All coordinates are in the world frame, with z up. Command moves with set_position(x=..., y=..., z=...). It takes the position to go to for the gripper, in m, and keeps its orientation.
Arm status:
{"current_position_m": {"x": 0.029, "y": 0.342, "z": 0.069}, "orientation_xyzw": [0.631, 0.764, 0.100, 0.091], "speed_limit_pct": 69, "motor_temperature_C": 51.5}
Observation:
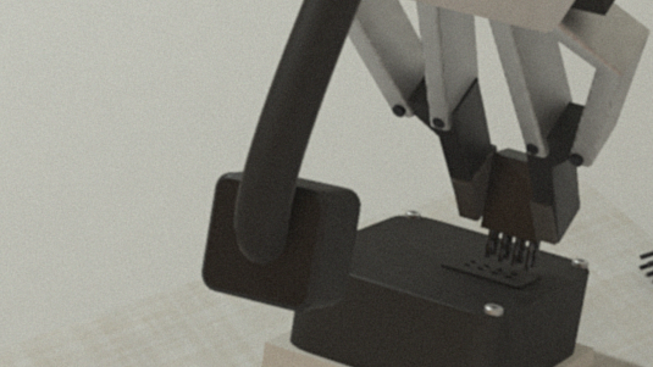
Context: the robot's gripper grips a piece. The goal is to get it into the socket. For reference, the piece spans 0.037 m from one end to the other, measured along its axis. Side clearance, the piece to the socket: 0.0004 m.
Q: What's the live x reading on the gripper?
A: 0.029

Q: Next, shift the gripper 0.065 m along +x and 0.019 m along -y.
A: set_position(x=0.094, y=0.323, z=0.069)
